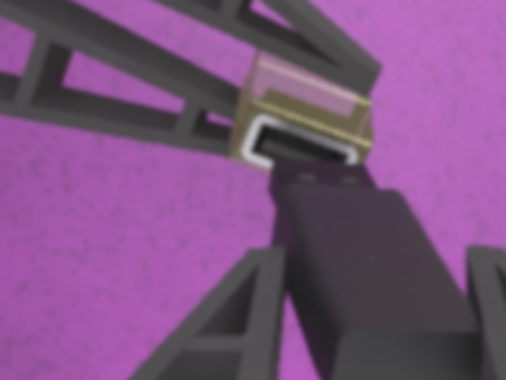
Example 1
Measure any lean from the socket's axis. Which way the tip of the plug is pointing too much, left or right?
It points too much to the left.
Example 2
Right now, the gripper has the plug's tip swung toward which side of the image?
Left
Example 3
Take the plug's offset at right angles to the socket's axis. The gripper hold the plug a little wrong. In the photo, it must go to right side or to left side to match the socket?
Left side
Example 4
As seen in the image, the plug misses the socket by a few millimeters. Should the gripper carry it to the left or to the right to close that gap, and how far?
To the left, 2 mm
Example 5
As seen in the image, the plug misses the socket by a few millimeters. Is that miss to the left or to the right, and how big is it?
To the right, 2 mm
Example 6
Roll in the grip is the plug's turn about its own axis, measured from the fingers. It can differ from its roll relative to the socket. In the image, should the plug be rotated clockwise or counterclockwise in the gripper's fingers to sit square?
counterclockwise
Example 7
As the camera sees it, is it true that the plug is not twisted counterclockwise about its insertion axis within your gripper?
Yes
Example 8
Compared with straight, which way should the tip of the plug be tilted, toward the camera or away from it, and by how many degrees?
Toward the camera, 2°
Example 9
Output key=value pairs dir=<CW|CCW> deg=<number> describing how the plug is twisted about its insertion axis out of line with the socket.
dir=CCW deg=13
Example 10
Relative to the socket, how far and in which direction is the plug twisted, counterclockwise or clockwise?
It's twisted 13° counterclockwise.
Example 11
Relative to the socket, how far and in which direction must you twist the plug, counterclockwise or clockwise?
Twist it 13° clockwise.
